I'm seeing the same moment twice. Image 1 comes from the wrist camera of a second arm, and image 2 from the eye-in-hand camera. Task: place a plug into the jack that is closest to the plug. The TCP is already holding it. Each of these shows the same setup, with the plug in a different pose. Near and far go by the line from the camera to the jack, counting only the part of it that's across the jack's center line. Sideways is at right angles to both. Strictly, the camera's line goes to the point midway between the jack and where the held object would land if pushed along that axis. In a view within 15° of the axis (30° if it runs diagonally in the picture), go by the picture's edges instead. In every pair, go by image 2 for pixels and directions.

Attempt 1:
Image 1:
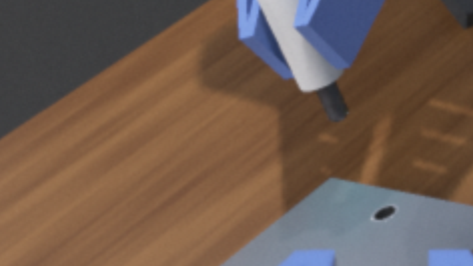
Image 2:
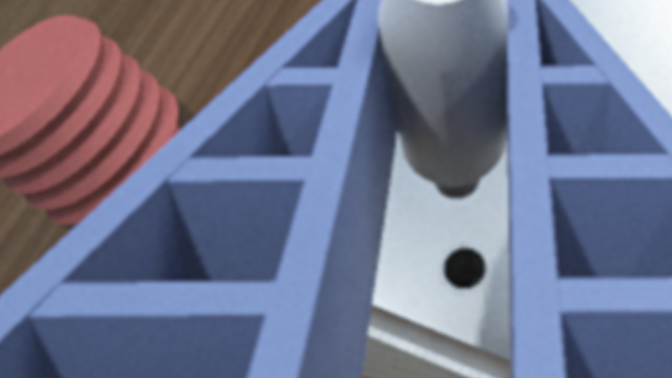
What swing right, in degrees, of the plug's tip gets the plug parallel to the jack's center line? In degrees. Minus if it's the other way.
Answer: 0.0
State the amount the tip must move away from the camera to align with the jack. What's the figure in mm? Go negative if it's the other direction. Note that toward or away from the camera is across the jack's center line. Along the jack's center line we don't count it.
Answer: 0
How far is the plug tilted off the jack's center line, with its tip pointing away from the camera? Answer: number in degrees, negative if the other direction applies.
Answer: 0.0
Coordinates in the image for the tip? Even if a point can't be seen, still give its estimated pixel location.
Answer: [457, 180]

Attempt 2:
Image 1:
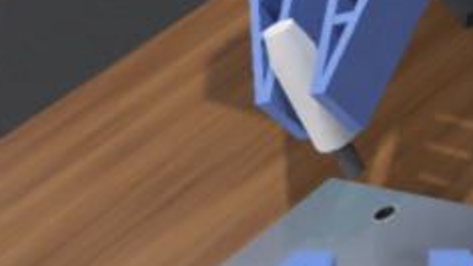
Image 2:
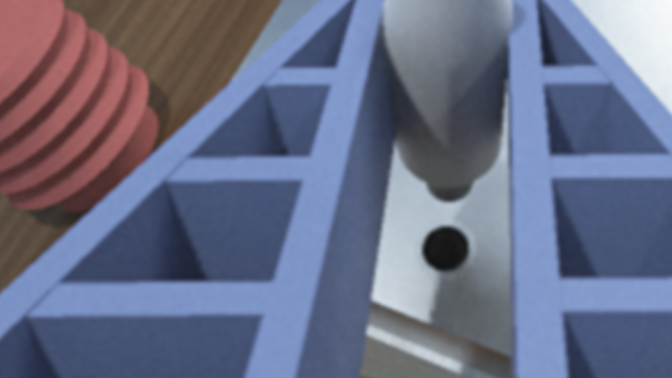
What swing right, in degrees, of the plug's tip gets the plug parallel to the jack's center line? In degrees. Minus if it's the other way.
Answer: 2.3
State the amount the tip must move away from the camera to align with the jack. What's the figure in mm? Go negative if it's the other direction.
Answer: -2
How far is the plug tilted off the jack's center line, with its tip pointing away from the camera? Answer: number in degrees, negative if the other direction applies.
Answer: -1.2
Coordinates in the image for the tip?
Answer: [449, 183]

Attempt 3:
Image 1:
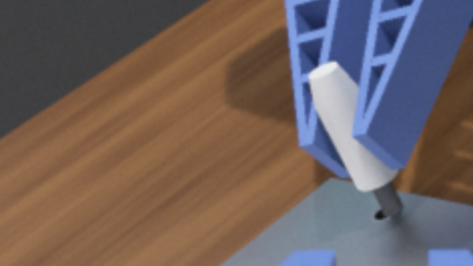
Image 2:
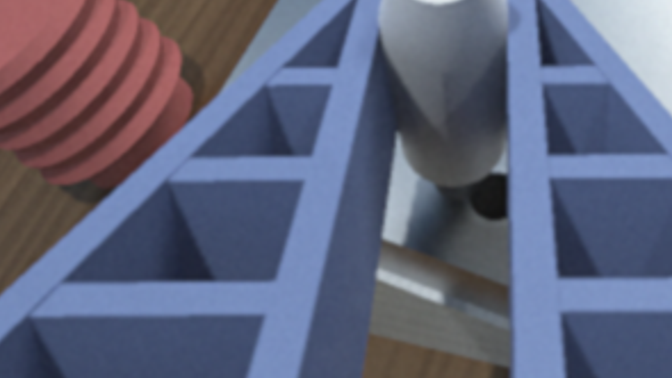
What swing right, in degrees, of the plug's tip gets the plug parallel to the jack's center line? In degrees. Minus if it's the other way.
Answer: 2.5
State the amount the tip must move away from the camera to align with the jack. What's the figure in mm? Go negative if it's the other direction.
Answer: -2
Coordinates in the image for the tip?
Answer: [457, 180]

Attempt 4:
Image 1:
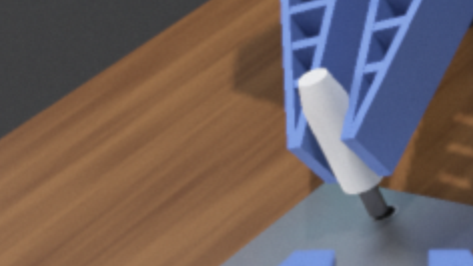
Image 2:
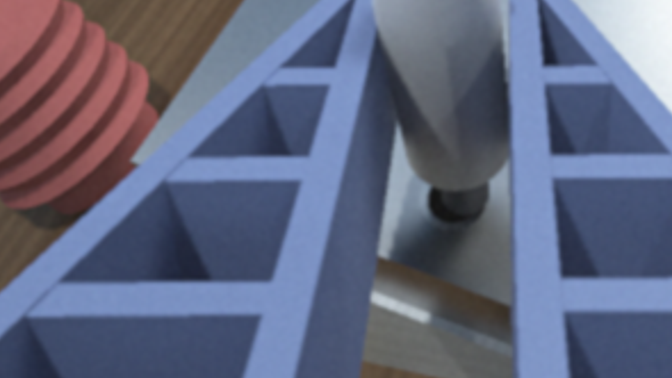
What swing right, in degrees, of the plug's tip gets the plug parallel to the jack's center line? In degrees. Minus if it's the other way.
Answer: -1.1
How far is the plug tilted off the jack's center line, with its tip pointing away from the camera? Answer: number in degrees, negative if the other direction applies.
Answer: -3.8
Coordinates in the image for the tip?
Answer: [466, 196]

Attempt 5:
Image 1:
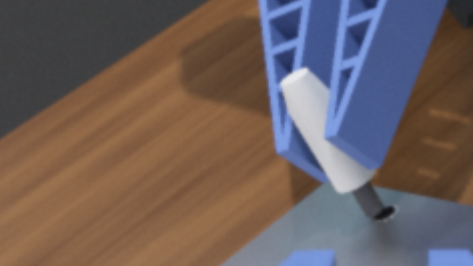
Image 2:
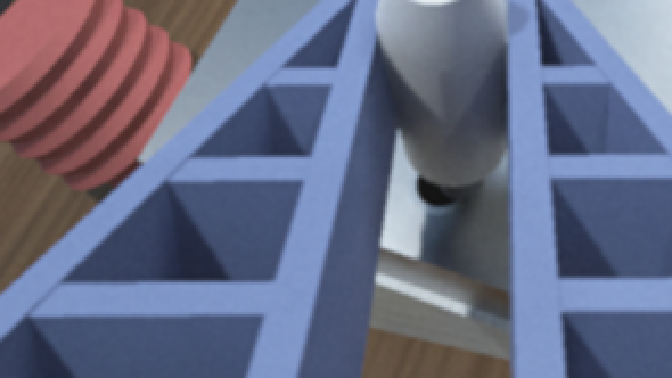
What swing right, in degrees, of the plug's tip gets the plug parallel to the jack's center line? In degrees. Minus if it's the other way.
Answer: 6.1
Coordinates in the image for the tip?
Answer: [461, 179]

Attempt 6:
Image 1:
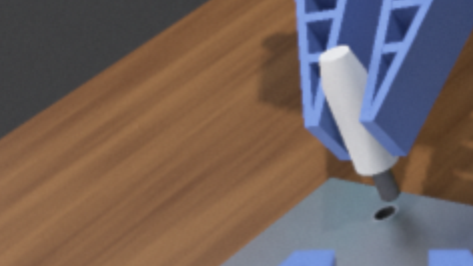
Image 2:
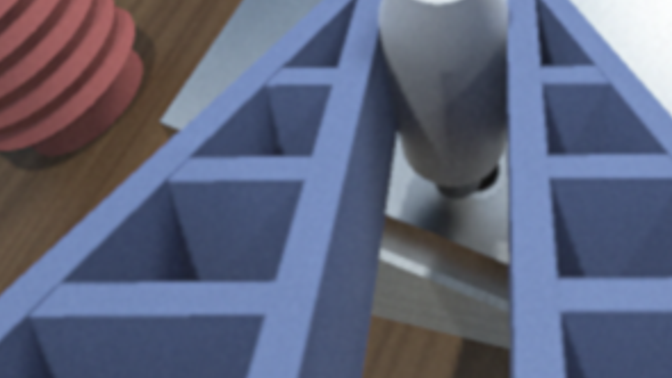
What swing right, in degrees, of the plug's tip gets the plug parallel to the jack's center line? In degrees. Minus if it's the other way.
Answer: -3.1
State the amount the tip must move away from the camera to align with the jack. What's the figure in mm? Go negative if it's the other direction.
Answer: 3
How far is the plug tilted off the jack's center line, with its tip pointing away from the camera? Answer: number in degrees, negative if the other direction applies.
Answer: 0.0
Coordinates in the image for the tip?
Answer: [457, 180]
